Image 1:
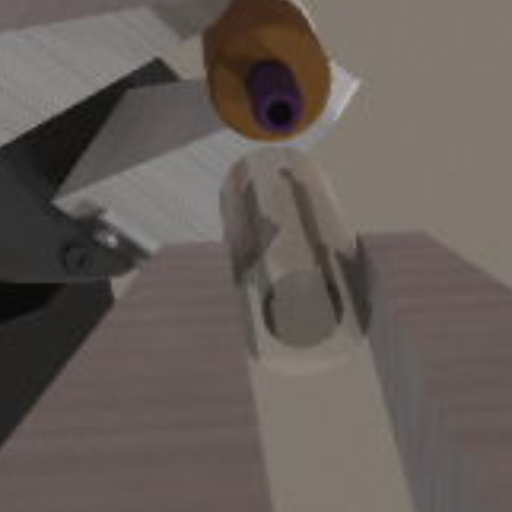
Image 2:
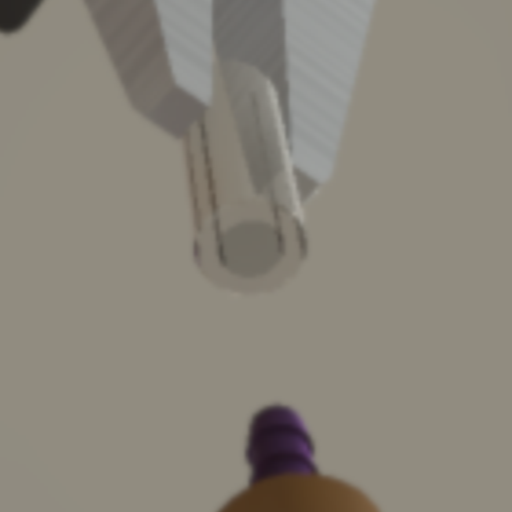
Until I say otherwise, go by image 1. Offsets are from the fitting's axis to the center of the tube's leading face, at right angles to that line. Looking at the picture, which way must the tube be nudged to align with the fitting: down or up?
Up

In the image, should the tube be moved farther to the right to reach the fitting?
Yes

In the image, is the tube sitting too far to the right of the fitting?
No

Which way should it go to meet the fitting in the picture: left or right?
Right
